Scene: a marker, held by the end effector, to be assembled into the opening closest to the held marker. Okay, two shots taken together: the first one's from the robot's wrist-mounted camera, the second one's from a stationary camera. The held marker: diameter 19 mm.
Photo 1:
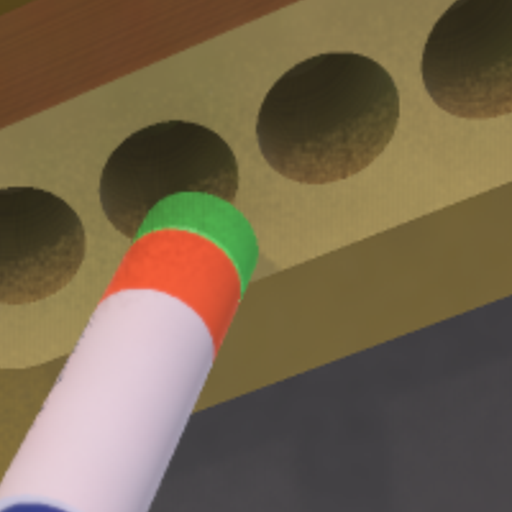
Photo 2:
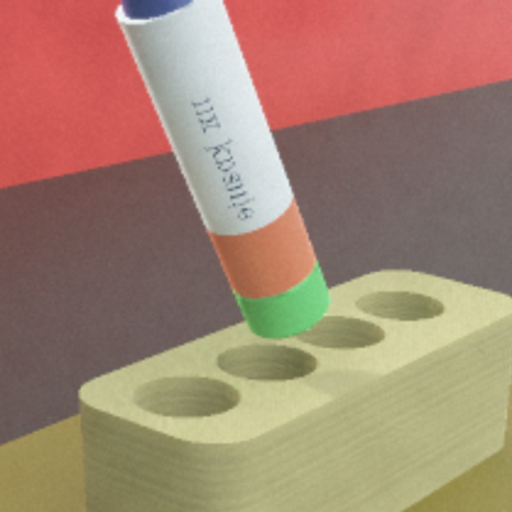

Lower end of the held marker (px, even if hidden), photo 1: (201, 241)
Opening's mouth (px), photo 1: (168, 185)
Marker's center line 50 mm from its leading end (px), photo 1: (101, 443)
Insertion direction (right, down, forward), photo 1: [-0.07, -0.69, 0.72]
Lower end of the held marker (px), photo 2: (290, 314)
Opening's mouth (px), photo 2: (267, 362)
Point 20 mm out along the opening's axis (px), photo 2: (268, 274)
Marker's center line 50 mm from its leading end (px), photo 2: (207, 104)
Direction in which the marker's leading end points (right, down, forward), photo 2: [0.27, 0.67, 0.69]
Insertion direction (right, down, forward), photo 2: [-0.06, 0.86, 0.50]
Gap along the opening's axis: 12 mm
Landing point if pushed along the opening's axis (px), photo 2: (289, 364)
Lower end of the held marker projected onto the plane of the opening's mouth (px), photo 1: (190, 202)

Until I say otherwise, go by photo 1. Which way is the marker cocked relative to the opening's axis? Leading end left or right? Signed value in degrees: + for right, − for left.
24.0

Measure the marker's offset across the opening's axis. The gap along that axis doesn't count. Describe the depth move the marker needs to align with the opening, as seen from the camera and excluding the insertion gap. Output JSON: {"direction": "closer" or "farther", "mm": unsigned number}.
{"direction": "closer", "mm": 4}

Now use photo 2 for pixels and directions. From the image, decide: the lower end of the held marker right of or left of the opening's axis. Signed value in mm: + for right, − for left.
5

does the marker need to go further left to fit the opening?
yes
